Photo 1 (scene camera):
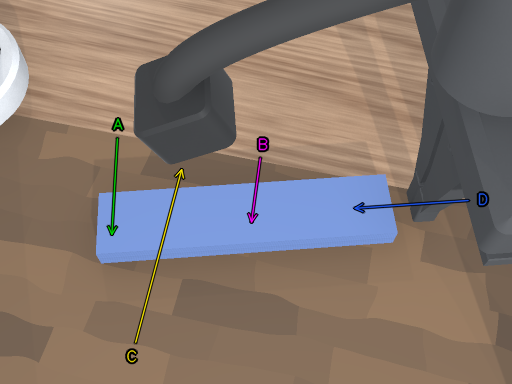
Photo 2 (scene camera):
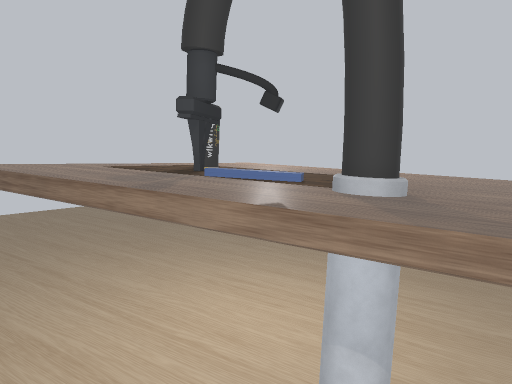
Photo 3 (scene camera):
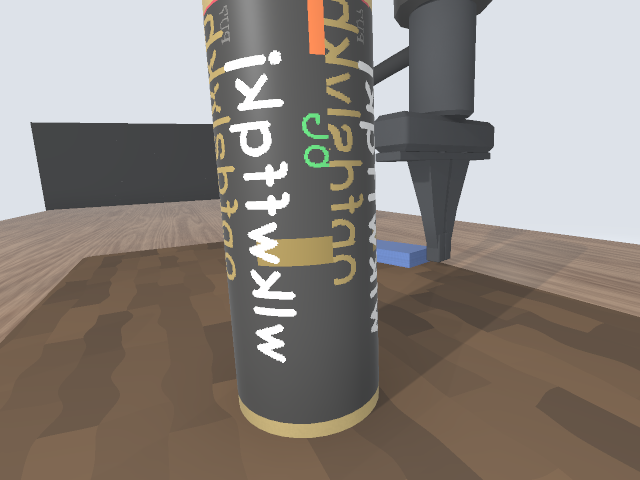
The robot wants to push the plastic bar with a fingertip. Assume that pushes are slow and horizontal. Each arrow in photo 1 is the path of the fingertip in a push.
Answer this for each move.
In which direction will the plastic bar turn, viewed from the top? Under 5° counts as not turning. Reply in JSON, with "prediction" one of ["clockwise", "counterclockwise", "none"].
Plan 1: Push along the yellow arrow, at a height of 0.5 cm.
{"prediction": "clockwise"}
